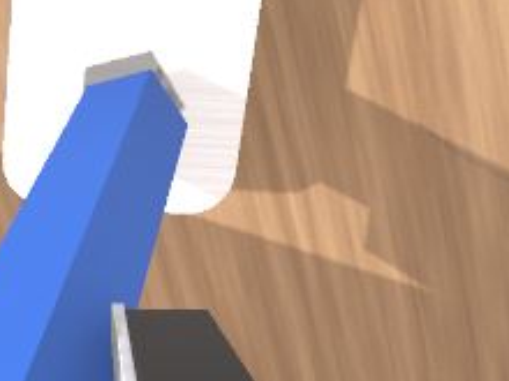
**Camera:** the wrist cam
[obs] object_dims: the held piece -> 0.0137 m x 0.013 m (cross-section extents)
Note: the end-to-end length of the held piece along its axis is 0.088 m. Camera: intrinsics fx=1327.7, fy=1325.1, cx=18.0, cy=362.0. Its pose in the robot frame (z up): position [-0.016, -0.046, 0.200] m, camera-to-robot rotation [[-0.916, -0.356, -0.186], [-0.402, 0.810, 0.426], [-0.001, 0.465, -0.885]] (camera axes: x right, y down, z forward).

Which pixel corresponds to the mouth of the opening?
(128, 103)
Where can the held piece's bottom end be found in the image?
(132, 119)
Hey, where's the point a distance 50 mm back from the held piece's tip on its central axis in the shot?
(69, 273)
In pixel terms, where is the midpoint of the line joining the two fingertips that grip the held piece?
(18, 350)
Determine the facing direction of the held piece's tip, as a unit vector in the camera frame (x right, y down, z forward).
[0.19, -0.45, 0.87]
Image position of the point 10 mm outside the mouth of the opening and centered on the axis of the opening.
(134, 127)
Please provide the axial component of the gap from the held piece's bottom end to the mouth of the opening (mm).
6.5 mm
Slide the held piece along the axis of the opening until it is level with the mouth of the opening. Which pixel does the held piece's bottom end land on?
(128, 104)
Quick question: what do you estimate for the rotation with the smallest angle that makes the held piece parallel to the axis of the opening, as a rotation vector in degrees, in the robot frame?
[4, -10, 0]
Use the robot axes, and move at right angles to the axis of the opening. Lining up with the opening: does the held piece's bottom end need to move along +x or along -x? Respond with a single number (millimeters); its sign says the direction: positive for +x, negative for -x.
0.0
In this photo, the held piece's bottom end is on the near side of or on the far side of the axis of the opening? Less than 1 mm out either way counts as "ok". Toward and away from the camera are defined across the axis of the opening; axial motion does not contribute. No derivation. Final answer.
ok
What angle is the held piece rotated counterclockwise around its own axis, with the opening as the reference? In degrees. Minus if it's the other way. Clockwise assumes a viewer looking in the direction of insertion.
4
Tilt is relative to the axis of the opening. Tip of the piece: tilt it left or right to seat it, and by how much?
Left by 11°
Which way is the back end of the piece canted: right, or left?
It's canted left.
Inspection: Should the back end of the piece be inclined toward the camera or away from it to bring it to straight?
The back end should be inclined 3° away from the camera.
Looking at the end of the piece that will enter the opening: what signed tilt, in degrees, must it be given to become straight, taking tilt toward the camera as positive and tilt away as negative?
3°
